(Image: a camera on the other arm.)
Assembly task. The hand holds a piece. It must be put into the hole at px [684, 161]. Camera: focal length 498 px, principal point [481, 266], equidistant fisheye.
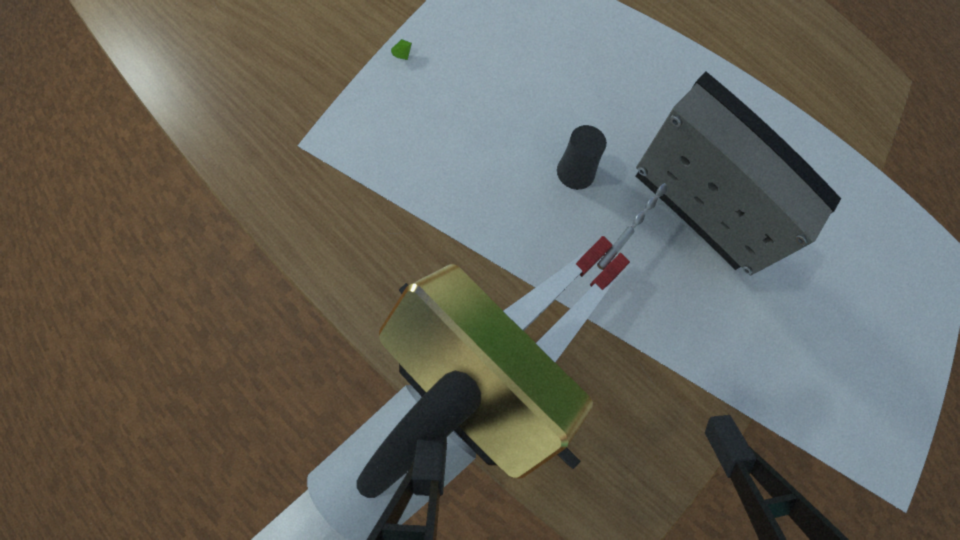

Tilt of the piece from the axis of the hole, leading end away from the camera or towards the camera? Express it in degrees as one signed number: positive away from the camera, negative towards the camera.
1

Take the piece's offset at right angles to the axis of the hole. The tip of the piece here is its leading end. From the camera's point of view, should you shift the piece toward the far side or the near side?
The near side

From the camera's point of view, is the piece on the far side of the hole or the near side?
The far side

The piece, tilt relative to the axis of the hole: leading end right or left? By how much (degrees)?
left, 3°

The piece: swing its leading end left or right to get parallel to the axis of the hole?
right
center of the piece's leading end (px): [665, 186]
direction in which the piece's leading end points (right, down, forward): [0.67, -0.72, 0.21]
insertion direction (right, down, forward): [0.70, -0.69, 0.19]
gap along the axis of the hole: 5 mm
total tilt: 3°
